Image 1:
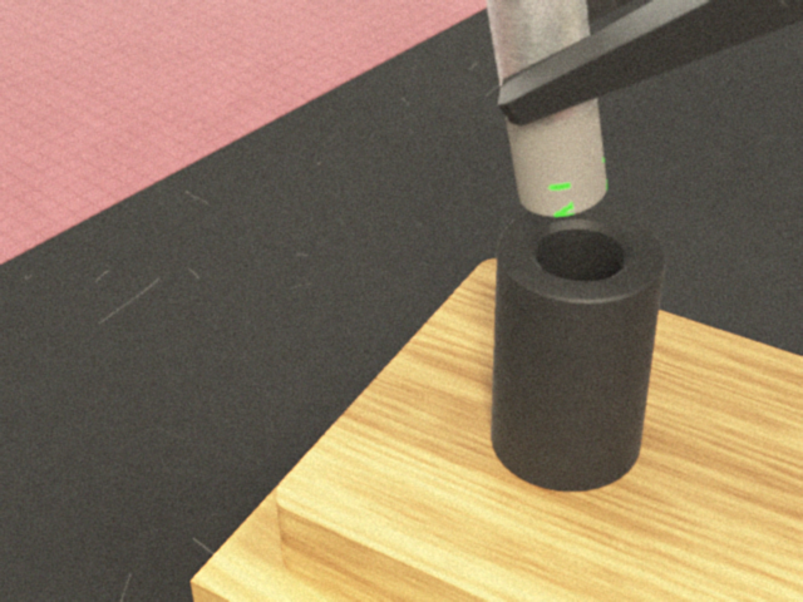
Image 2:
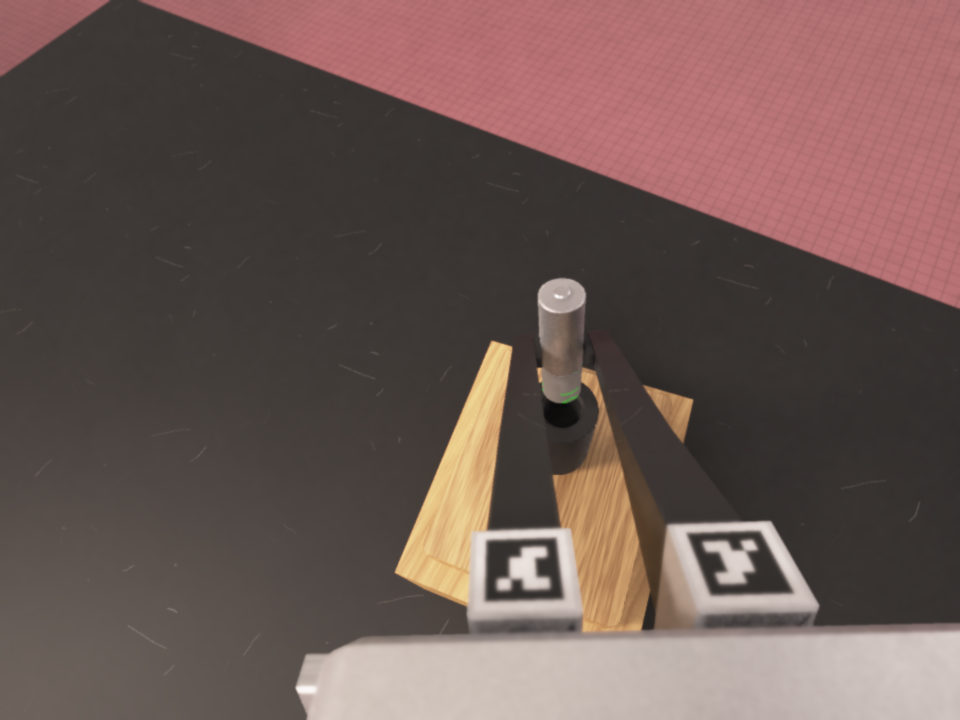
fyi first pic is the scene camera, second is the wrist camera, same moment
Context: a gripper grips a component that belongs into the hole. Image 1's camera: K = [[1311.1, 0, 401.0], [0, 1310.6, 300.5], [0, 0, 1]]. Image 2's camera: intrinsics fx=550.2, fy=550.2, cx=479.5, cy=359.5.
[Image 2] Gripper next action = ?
Tilt the component's top 4 deg to the right and 9 deg toward the viewer, pivoting on its leading end. Move the component 1.2 mm to the right and 3.4 mm toward the viewer. Then slide it straight in.
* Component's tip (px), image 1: [562, 191]
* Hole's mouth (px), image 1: [580, 249]
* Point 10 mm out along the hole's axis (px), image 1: [584, 199]
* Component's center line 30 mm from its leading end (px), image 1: [539, 26]
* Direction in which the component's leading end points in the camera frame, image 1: [0.19, 0.77, 0.61]
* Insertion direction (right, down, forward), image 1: [0.02, 0.79, 0.62]
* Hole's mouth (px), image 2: [562, 408]
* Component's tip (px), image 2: [561, 387]
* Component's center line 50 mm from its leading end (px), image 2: [561, 294]
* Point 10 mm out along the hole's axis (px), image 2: [563, 398]
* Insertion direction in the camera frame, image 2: [0.08, 0.46, 0.88]
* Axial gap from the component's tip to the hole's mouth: 11.5 mm
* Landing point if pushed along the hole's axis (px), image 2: [560, 399]
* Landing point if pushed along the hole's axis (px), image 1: [558, 249]
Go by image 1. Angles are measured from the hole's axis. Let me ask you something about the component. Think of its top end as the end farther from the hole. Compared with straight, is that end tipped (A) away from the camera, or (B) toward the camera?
B
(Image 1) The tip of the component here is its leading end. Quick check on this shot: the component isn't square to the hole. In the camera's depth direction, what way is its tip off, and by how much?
Away from the camera, 2°
